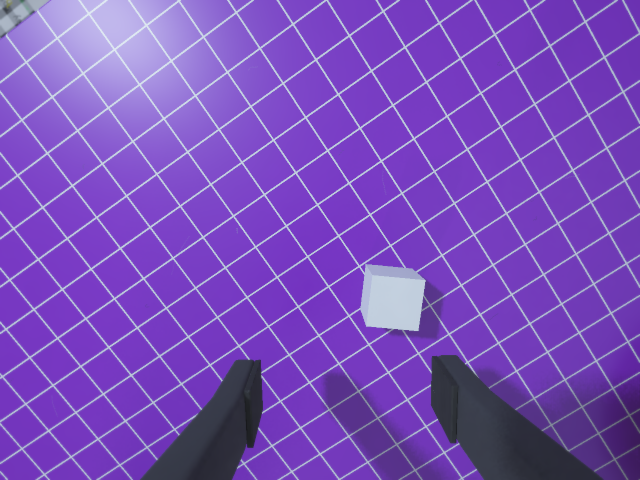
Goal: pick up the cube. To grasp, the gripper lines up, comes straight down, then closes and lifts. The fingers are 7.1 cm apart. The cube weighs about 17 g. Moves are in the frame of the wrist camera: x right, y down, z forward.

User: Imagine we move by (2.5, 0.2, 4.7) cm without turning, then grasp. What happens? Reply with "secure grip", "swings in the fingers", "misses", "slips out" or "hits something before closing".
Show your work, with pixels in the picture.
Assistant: Open fingertips: (321, 355) and (451, 352)
Their height above the table: 1.4 cm
Way in: clear.
Between the pads: nothing. They close 0.7 cm to the side of it.
Answer: misses

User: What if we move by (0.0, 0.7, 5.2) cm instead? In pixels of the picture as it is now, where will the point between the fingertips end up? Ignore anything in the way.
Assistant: (340, 360)

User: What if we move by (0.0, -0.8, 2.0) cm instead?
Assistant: (343, 350)

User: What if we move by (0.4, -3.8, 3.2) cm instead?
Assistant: (350, 282)
